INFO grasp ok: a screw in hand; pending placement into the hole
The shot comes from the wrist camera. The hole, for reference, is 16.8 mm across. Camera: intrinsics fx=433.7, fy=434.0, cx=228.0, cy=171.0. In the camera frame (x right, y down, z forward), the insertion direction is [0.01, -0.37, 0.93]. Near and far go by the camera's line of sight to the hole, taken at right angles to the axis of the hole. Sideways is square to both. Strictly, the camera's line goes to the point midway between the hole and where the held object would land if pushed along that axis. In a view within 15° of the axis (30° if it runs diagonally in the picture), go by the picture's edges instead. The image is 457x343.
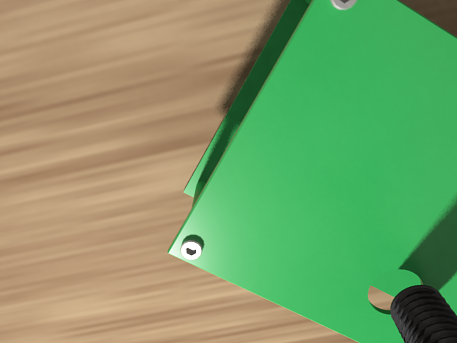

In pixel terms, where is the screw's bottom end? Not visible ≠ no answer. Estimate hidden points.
x=416, y=306
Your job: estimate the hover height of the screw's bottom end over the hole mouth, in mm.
6.7 mm
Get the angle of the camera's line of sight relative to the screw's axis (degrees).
42.2 degrees
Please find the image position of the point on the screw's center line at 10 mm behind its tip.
x=430, y=329
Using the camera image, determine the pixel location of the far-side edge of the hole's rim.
x=406, y=311
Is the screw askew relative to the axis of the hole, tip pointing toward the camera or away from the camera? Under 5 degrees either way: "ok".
ok
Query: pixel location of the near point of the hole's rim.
x=384, y=272
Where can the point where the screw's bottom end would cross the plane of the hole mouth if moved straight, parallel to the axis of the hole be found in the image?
x=407, y=291
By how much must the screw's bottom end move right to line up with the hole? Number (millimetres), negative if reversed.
-3.3
